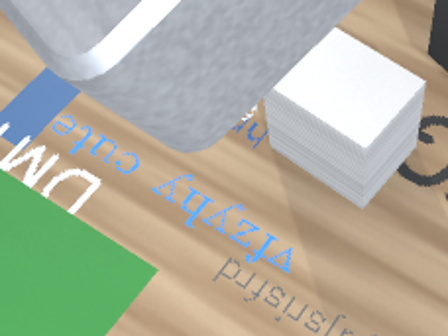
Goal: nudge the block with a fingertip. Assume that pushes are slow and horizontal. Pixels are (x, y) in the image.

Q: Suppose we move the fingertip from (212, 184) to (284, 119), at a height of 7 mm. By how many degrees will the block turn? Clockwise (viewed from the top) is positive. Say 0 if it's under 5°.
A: 20
